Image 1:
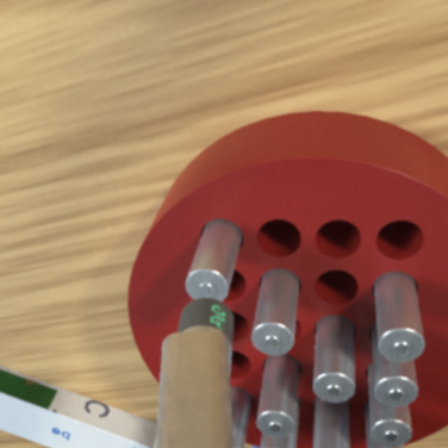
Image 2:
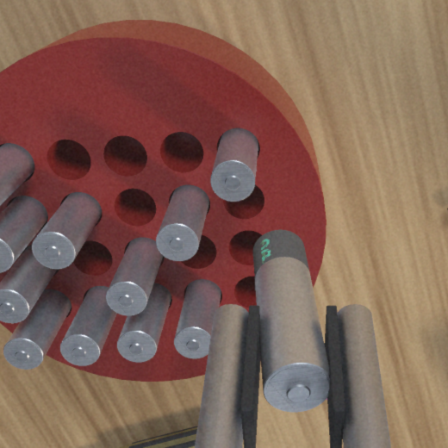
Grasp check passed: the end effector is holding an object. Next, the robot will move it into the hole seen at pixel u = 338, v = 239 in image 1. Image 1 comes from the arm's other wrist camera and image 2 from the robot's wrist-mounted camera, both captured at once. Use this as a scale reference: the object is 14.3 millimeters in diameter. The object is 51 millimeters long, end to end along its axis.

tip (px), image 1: (207, 319)
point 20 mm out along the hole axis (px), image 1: (337, 270)
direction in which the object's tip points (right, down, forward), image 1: [0.09, -0.51, 0.86]
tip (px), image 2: (278, 250)
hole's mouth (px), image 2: (248, 248)
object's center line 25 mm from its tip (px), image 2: (287, 310)
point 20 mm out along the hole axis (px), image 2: (246, 274)
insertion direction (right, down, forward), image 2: [-0.02, -0.43, 0.90]
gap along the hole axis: 66 mm
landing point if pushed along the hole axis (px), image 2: (278, 165)
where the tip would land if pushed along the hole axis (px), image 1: (240, 203)
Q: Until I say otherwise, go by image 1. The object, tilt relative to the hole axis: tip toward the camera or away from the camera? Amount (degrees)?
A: 5 deg away
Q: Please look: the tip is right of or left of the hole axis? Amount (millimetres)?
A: 36 mm left
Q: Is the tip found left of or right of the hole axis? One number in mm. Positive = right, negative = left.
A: -36
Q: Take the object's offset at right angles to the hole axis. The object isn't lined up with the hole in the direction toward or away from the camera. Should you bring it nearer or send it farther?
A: Farther
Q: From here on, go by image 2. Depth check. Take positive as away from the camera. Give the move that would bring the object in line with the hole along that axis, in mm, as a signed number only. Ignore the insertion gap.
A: +36
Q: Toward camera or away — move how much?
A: 36 mm away from the camera.
